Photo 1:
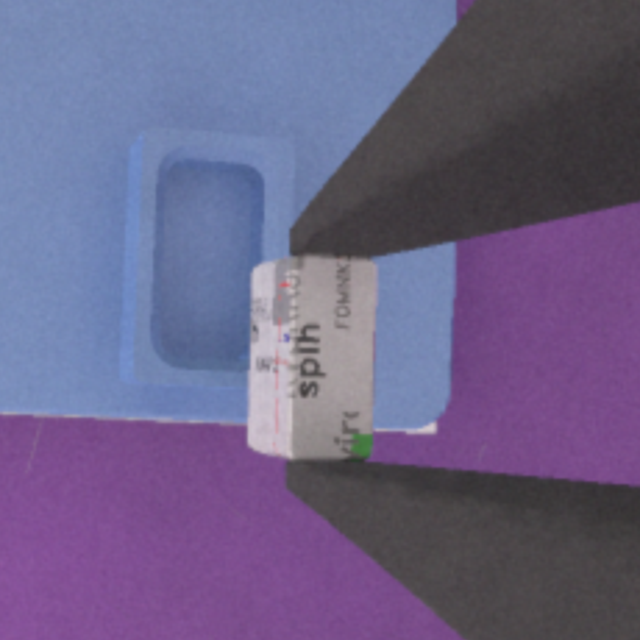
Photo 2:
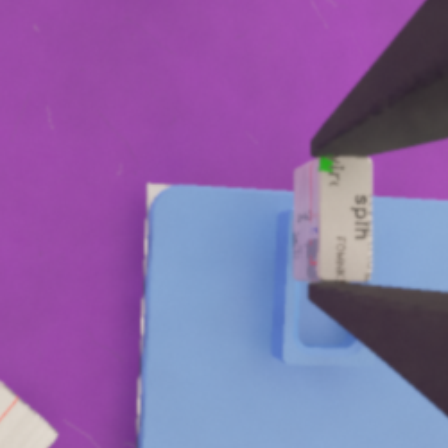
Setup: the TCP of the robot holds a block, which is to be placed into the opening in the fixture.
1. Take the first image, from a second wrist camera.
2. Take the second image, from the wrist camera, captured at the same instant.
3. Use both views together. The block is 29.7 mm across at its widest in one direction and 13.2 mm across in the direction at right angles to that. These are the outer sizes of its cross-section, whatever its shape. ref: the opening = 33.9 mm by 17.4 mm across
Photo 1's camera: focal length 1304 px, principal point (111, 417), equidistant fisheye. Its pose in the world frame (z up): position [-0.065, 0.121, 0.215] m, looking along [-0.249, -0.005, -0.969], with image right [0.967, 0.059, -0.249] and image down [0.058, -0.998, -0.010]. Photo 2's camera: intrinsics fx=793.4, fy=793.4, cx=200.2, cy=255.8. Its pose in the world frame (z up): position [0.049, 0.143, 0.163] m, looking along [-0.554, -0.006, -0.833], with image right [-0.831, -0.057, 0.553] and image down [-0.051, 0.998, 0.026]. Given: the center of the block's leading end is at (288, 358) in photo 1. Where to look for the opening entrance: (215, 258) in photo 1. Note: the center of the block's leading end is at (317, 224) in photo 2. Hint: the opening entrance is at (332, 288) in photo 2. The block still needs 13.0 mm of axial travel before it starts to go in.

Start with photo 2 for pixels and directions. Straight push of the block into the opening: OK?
No. Tilt the block's back end 2° down in the image, pivoting on its leading end. Move the block 1.7 cm down in the image and 0.9 cm farther from the camera. Then guide it straight in.
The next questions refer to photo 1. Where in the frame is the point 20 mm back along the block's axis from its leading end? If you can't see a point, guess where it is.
(330, 358)
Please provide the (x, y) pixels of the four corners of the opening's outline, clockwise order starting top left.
(169, 154), (268, 163), (261, 361), (160, 355)
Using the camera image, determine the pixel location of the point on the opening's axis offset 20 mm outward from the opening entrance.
(247, 243)
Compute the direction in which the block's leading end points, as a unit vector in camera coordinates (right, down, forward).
[-0.17, -0.04, 0.98]
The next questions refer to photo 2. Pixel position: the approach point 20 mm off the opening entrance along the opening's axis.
(358, 292)
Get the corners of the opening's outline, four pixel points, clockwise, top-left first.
(305, 225), (364, 229), (359, 349), (299, 348)
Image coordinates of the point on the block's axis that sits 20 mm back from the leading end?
(343, 219)
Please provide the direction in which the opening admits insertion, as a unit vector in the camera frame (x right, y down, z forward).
[-0.17, -0.01, 0.99]
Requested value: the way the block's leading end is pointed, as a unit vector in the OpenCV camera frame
[-0.17, 0.03, 0.99]
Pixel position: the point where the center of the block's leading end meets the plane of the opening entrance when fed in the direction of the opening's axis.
(302, 226)
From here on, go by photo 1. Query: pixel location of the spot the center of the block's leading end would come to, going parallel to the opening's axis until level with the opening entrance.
(265, 360)
